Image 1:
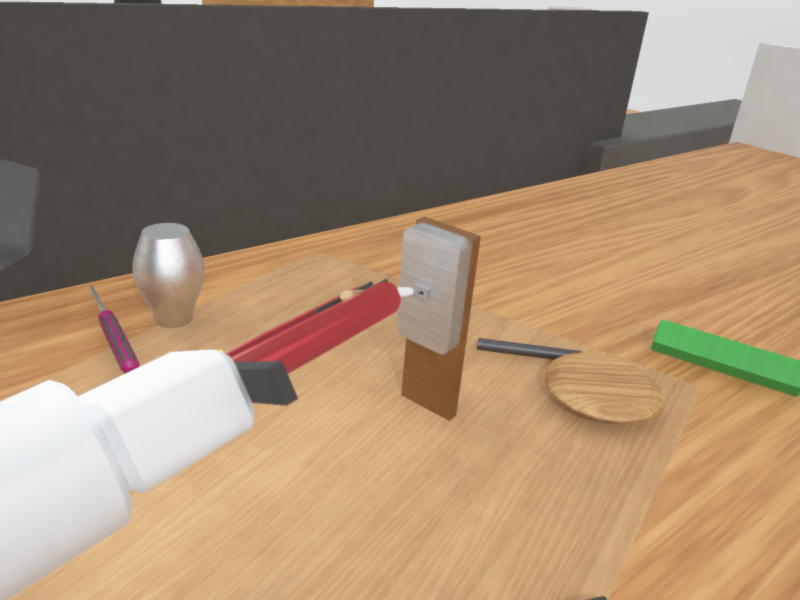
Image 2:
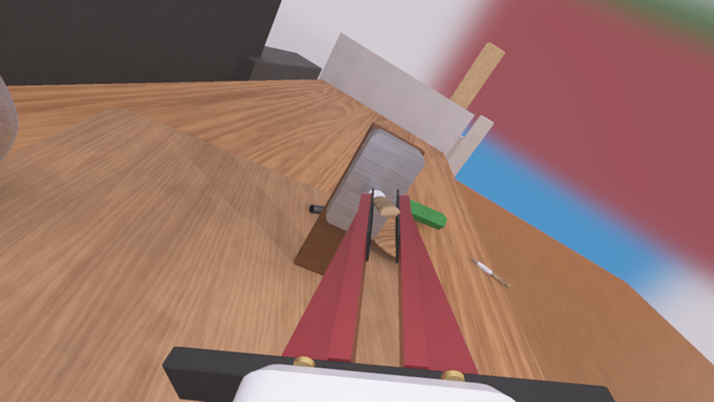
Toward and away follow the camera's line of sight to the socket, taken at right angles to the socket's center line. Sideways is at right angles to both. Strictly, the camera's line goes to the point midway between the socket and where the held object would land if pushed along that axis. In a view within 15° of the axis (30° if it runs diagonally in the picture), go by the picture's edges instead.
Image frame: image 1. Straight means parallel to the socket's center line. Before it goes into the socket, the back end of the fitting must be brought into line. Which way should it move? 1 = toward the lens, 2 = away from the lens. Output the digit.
2

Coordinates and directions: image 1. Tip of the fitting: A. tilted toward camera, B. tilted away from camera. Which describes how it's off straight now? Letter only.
B

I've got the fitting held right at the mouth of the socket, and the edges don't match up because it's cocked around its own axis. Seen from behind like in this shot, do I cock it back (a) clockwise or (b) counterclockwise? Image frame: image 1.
a

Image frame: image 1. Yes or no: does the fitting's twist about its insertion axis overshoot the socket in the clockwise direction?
No

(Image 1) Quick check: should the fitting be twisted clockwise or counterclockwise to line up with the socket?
clockwise

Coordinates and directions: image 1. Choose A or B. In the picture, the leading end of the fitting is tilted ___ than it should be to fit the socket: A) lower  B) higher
A

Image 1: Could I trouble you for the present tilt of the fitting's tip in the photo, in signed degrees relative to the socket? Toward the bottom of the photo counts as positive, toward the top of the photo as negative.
+14.5°

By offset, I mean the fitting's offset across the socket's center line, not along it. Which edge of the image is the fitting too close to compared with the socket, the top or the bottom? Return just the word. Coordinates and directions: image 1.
top
